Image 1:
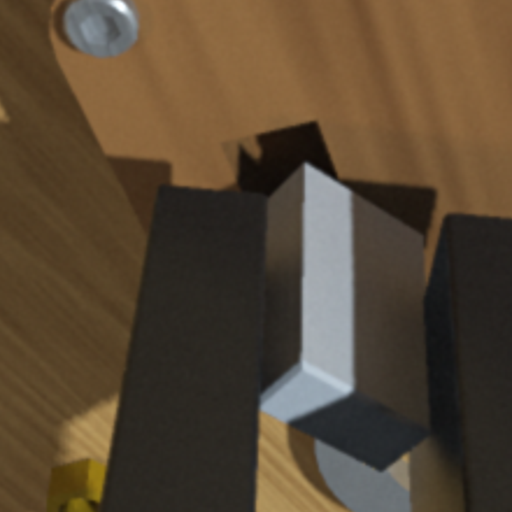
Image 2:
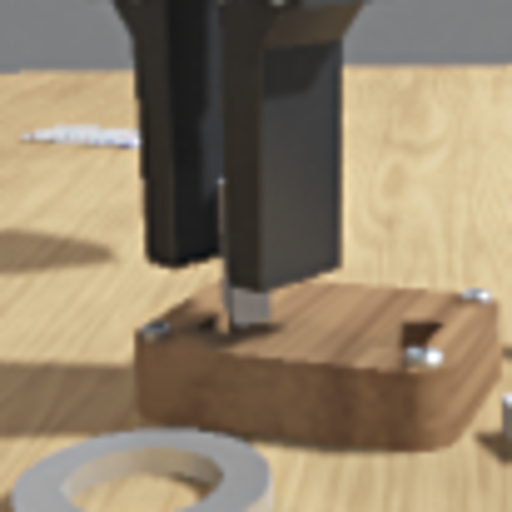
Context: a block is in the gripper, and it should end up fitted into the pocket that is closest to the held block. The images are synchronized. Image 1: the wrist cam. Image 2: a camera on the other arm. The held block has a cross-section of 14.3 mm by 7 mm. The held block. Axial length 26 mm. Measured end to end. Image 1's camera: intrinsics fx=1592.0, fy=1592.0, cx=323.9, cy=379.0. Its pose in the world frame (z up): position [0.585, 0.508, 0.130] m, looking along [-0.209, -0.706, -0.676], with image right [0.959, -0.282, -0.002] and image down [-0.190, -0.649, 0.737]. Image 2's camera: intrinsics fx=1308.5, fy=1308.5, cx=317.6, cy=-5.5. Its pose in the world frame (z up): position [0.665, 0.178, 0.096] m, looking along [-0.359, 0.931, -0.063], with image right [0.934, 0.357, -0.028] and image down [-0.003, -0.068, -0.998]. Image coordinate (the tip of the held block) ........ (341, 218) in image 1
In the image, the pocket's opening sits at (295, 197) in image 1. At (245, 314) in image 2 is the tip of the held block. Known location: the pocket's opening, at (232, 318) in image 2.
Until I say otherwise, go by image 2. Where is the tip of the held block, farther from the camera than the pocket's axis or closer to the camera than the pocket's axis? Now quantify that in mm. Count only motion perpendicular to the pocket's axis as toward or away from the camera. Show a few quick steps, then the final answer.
Image 2: leading end at (245, 314), pocket at (232, 318)
Image 1: leading end at (341, 218), pocket at (295, 197)
Let g be the gap along the axis, d the offset away from image 2's camera, and s the offset to the right in image 2
s ≈ 2.7 mm
In image 2 it looks 0.7 mm out along the axis: 0.95 g + 0.3 d = 0.7
In image 1 it looks 1.8 mm out along the axis: 0.66 g - 0.55 d - 0.52 s = 1.8
Solving: g = 1.9 mm, d = -3.6 mm
Answer: closer, 3.6 mm
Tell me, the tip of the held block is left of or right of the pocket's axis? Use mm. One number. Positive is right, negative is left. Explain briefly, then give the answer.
Leading end at (245, 314), pocket at (232, 318)
Gap along the axis ≈ 1.8 mm
Pushed straight in, it lands at (246, 323)
Its miss has a component of 13.4 px right
Scale that way ≈ 5.02 px/mm
Offset = 13.4 / 5.02 = 2.7 mm
Answer: 2.7
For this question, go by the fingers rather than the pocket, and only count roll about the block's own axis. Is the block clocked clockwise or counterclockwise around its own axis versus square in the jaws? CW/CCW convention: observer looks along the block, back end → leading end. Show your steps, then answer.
Across its leading end, its midline runs from (230, 315) to (260, 312)
Square in the fingers, that would run from (234, 317) to (257, 310)
So it's rolled about 31° clockwise
Answer: clockwise
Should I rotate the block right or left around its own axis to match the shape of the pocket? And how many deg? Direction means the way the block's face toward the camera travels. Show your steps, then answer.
Across its leading end, its midline runs from (230, 315) to (260, 312)
Matched to the pocket, that would run from (231, 312) to (259, 315)
So it's rolled about 35° right
Answer: left, 35 degrees
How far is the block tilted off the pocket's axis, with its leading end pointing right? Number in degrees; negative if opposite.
0
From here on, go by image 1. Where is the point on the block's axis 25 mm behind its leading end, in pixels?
(343, 417)
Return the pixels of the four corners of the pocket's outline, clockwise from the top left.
(219, 142), (317, 119), (365, 249), (274, 269)
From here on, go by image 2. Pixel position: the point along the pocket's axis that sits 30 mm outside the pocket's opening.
(227, 170)
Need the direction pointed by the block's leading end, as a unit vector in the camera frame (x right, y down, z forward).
[0.03, 1.00, 0.06]
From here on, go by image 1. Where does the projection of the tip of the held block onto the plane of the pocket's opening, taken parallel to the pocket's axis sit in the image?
(341, 205)
